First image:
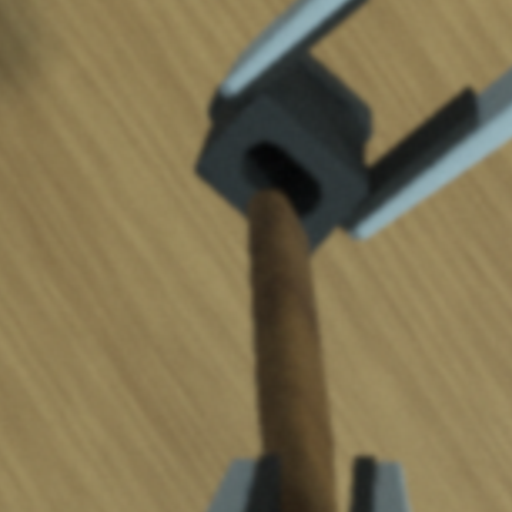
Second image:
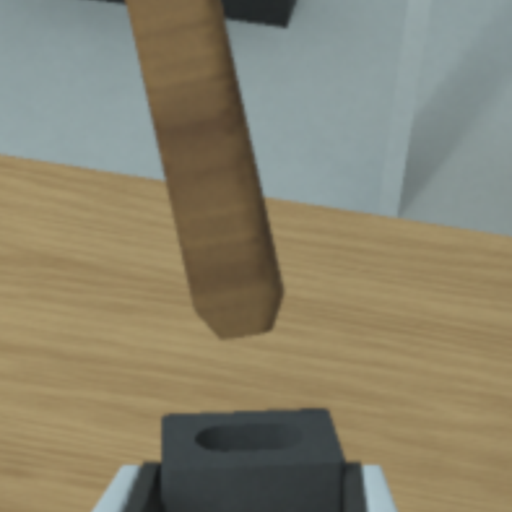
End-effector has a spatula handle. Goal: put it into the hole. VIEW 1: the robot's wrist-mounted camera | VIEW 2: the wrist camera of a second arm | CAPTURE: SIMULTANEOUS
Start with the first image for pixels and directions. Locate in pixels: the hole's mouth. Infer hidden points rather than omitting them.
[281, 179]
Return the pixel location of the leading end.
[276, 211]
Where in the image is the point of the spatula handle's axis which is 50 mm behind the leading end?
[298, 455]
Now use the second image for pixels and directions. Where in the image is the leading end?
[246, 333]
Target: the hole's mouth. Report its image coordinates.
[249, 437]
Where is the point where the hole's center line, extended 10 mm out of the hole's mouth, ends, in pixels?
[250, 357]
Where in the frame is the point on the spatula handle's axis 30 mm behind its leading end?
[193, 92]
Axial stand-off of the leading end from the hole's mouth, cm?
1.3 cm
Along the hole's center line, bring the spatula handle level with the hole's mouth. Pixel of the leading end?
[245, 434]
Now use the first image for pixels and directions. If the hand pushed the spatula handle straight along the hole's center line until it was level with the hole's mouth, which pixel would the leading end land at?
[280, 185]
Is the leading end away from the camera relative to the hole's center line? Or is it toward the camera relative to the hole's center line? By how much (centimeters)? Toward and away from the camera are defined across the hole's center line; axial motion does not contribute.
Away, 0.1 cm
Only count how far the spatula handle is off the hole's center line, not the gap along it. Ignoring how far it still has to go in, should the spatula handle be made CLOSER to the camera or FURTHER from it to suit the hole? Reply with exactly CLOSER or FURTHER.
CLOSER
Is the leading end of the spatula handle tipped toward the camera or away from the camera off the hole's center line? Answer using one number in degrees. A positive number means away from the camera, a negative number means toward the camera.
-12
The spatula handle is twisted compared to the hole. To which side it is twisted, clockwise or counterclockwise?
Clockwise
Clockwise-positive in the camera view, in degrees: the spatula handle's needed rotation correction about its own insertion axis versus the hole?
-21°
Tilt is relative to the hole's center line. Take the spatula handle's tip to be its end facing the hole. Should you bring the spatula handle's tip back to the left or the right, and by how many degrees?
The right, 7°
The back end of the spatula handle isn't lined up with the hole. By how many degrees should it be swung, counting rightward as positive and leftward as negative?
-7°
